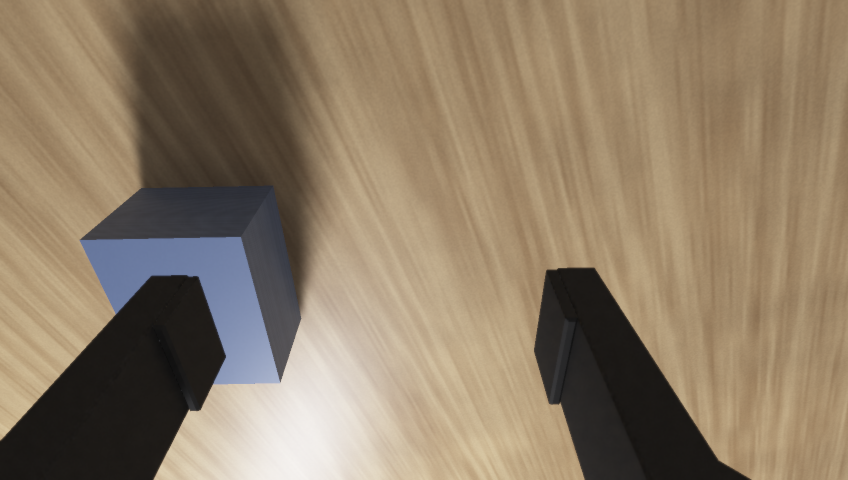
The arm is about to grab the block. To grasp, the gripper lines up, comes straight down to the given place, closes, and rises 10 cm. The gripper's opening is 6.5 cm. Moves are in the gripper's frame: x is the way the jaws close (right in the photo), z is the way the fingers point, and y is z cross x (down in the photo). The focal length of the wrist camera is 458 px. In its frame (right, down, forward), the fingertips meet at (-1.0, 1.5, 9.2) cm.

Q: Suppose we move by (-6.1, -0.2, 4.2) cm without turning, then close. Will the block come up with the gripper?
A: Yes
